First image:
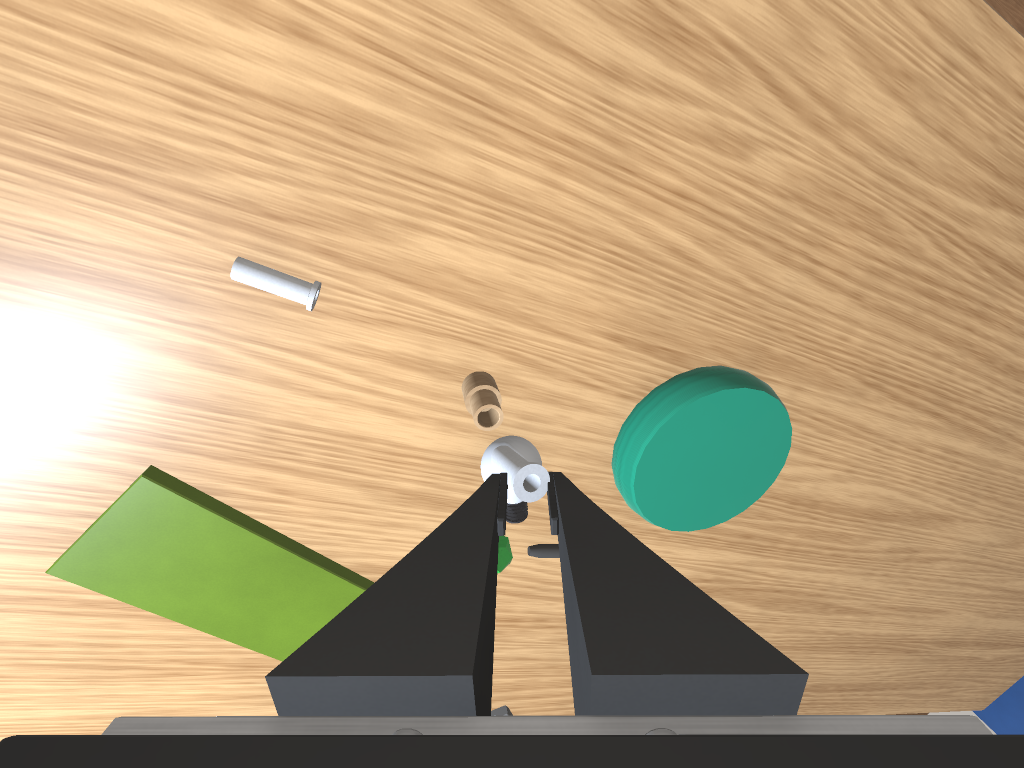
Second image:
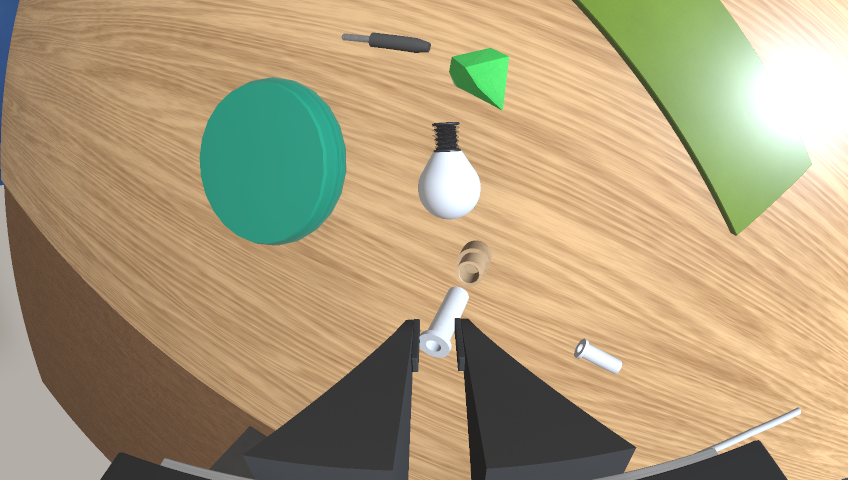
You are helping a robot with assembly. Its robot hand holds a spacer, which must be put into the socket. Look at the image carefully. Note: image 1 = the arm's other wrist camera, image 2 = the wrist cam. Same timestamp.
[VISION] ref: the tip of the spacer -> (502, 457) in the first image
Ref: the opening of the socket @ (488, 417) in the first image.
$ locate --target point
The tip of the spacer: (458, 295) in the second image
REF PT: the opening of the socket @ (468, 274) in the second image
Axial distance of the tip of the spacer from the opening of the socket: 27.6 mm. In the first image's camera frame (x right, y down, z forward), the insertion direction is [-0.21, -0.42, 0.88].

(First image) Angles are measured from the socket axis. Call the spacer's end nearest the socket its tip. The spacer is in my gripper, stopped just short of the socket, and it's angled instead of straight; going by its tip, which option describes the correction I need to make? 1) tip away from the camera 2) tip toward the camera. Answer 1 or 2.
2

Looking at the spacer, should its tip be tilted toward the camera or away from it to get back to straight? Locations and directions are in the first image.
toward

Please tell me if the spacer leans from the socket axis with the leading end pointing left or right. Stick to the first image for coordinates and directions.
Left

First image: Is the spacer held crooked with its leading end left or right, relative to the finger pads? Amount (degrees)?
Left, 21°

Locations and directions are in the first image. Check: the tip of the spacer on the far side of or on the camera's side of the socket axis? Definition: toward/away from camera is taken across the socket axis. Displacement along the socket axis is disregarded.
Far side

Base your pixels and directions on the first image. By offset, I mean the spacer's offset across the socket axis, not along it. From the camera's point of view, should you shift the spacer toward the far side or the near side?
The near side

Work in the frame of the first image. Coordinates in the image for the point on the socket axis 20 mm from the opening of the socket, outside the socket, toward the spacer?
(497, 443)

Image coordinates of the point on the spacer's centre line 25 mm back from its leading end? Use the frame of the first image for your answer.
(527, 479)

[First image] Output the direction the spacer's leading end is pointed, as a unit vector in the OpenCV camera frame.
[-0.33, -0.11, 0.94]

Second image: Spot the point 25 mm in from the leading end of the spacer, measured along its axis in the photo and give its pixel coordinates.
(436, 338)

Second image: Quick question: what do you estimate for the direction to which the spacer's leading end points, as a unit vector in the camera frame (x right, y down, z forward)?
[0.37, -0.52, 0.77]

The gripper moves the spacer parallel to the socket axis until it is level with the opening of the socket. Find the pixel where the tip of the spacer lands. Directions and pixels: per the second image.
(467, 272)

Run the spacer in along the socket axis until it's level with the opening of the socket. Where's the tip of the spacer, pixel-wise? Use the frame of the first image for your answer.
(490, 419)
